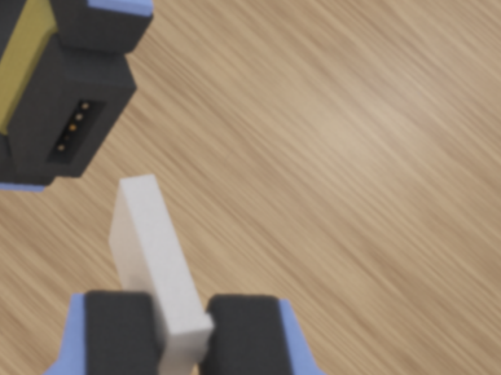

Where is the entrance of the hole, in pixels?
[74, 133]
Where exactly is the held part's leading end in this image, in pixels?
[129, 208]
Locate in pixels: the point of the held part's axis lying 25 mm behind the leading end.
[174, 343]
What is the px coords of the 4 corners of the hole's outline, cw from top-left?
[80, 98], [107, 102], [69, 164], [43, 162]
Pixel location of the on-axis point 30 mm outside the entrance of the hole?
[114, 265]
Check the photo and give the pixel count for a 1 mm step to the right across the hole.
5.2
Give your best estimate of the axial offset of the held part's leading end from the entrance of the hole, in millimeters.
24.5 mm
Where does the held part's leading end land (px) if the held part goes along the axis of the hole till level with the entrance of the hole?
[93, 101]
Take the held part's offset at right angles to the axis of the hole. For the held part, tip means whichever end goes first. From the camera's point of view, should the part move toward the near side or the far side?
Toward the far side.
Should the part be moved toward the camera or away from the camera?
away from the camera
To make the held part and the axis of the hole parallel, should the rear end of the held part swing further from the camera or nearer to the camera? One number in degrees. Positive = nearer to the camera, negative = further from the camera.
0.0
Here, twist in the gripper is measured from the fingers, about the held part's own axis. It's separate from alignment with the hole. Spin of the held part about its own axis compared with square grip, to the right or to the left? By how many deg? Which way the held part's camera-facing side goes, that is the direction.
Right, 0.5 degrees
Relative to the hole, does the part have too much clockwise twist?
No.
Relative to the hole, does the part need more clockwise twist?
Yes.
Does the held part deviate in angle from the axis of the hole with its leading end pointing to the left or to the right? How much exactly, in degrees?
0.0 degrees
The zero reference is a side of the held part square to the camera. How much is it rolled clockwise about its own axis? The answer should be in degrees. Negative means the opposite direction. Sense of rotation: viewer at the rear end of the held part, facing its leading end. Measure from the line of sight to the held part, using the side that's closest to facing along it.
17.0
